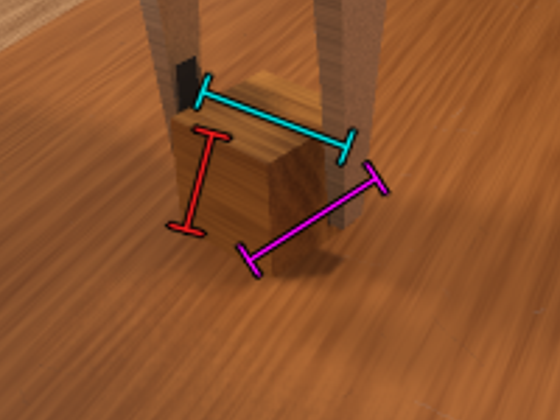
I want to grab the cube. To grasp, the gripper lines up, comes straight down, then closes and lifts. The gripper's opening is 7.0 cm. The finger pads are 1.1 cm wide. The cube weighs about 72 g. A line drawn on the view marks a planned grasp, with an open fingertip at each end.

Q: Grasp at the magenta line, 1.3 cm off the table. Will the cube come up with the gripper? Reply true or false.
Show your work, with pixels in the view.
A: Open fingertips: (249, 260) and (376, 178)
Way in: clear.
The fingers overlap it by 3.7 cm from their tips.
Width at the pads: 4.8 cm
Once gripped, the pads press on it head-on.
Weight: about 72 g
Center of mass: (267, 170), 2.3 cm horizontally from the middle of where it's gripped
The pads can hold that.
Answer: true
